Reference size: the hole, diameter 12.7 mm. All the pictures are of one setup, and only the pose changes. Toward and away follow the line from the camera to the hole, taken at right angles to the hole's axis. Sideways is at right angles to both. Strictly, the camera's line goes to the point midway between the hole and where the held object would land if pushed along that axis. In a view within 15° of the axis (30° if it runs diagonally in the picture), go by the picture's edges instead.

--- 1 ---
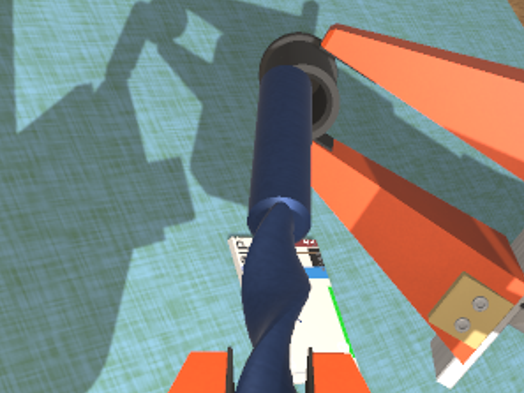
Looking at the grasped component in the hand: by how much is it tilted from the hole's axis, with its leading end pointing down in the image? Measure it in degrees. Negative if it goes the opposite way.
-16

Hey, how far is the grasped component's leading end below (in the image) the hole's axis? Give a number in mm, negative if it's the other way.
-5.7
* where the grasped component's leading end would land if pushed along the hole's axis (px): (285, 80)

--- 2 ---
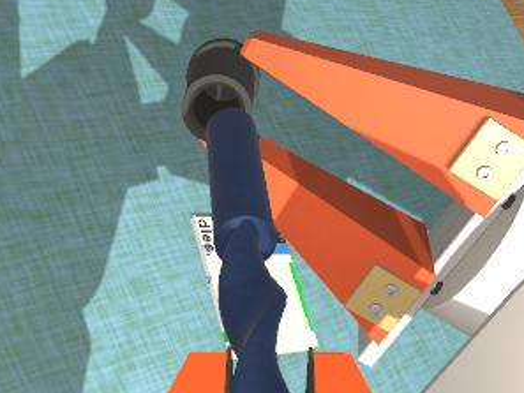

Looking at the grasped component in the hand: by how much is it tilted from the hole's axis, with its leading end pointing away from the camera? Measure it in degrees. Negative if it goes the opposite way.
-5

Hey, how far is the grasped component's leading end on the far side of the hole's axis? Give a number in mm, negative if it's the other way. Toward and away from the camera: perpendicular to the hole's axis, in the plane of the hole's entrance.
-2.4
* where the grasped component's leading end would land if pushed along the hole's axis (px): (234, 104)

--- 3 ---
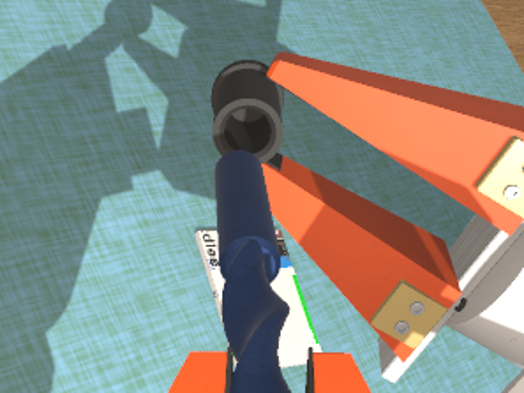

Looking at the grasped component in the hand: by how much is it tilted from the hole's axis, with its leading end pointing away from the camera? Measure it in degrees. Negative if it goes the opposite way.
+1

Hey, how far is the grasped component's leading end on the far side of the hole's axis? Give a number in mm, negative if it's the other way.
+4.4
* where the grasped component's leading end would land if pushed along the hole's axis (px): (239, 149)

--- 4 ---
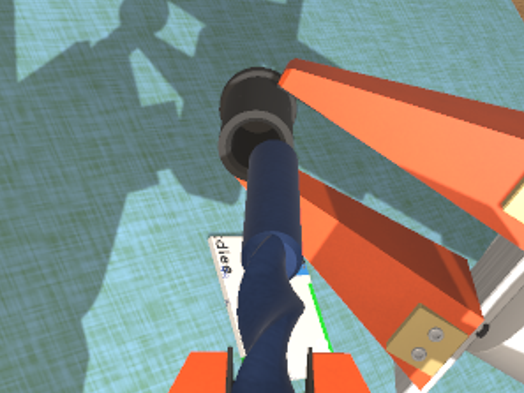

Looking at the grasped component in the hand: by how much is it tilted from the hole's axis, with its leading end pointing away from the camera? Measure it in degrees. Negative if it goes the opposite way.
-1

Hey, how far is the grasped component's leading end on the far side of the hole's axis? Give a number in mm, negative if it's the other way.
+3.4
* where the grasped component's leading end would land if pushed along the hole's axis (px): (273, 161)

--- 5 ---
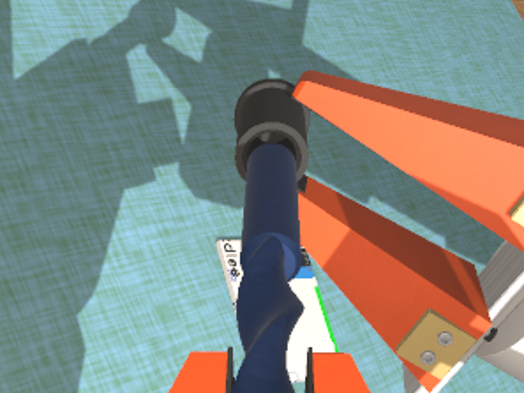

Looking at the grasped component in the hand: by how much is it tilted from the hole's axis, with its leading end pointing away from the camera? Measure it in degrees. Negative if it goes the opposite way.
0

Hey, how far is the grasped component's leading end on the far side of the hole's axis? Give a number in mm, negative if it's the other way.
0.0
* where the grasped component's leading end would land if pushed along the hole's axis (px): (271, 157)

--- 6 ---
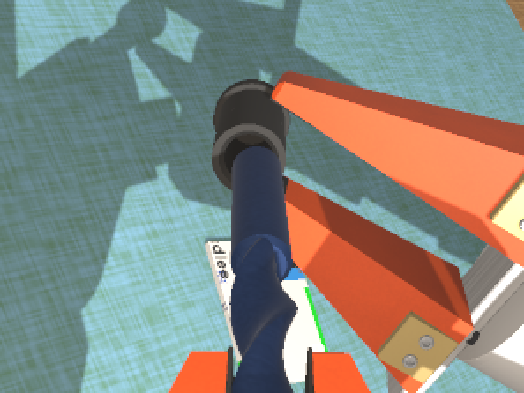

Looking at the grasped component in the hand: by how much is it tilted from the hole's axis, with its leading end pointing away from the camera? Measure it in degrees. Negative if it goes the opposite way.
+1

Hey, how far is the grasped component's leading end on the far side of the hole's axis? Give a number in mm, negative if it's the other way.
+1.1
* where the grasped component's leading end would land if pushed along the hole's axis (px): (256, 164)

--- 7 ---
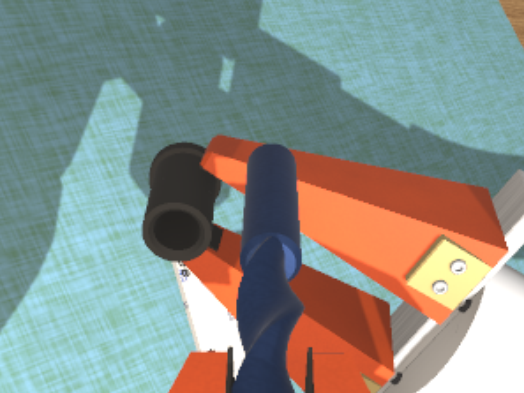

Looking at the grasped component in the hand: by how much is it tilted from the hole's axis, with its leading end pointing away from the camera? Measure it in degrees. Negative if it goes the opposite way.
+5

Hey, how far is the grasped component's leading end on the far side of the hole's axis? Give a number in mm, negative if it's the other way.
-23.4
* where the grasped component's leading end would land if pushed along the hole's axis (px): (271, 162)

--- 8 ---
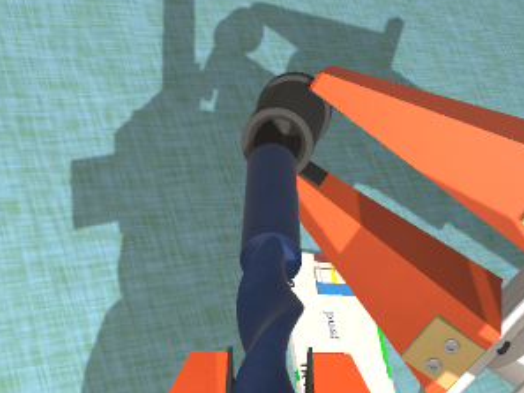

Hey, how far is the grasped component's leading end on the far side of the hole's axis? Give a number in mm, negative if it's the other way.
+2.4
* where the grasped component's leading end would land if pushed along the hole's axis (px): (276, 154)
